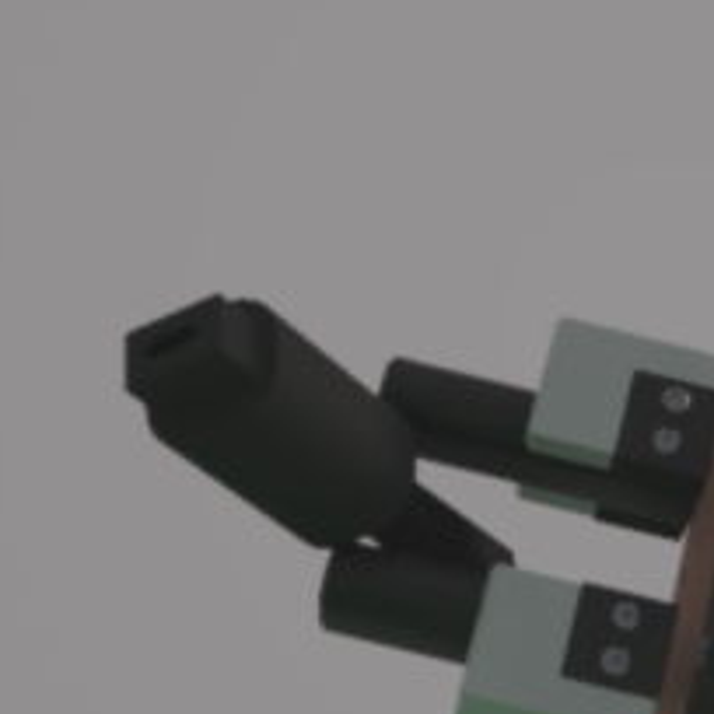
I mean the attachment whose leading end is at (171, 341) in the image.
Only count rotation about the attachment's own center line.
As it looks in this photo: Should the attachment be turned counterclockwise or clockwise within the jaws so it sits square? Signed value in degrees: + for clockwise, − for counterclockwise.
+22

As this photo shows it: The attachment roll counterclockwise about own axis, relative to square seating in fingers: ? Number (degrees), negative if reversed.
+22
